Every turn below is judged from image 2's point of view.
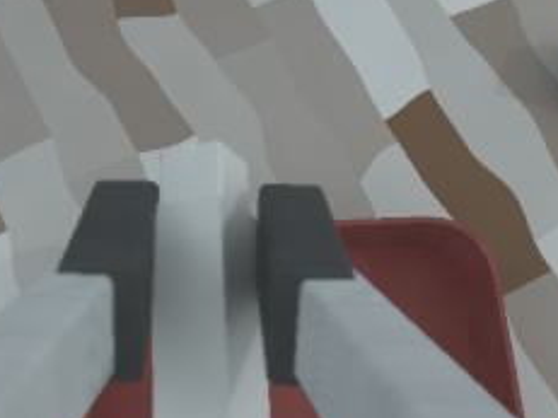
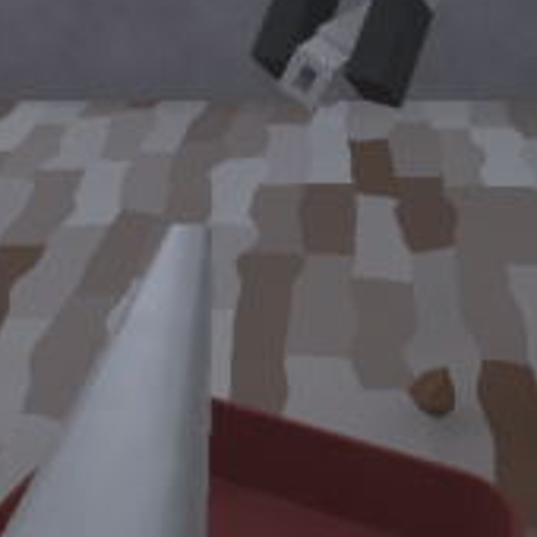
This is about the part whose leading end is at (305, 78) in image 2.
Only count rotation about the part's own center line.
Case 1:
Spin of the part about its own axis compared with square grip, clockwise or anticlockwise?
clockwise
